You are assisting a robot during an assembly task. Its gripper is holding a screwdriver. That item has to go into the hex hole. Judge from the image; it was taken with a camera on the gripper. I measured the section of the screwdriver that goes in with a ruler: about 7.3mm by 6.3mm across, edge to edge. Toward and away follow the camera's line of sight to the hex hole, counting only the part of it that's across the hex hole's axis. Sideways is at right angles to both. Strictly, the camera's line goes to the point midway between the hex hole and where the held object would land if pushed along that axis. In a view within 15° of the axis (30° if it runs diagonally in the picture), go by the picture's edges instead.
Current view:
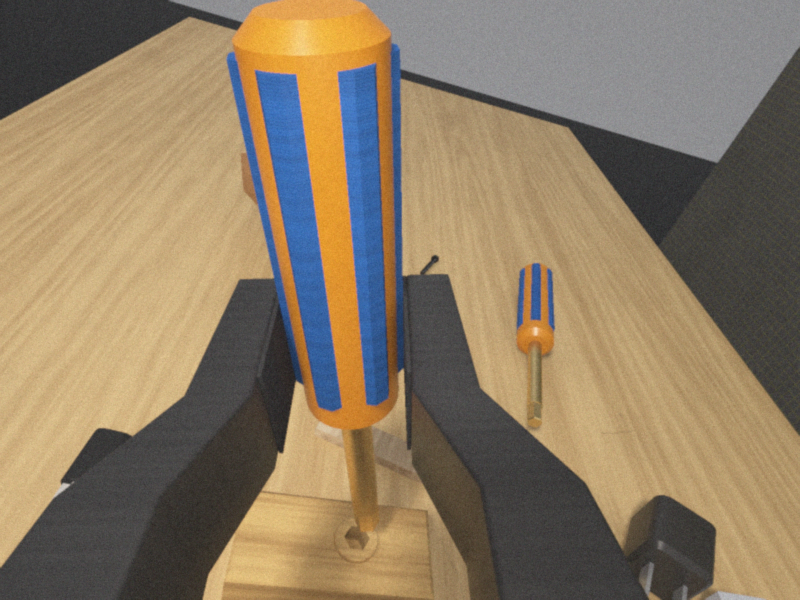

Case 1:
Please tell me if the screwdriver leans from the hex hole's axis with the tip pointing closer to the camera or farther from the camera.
farther

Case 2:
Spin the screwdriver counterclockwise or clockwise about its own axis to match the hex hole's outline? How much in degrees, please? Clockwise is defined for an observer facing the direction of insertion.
0°
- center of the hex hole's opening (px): (357, 537)
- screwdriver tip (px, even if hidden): (367, 521)
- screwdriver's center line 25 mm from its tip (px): (362, 475)
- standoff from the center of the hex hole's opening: 10.2 mm
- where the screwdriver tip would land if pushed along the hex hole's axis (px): (359, 538)
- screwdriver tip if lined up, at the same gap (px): (364, 521)
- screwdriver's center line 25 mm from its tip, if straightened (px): (388, 475)
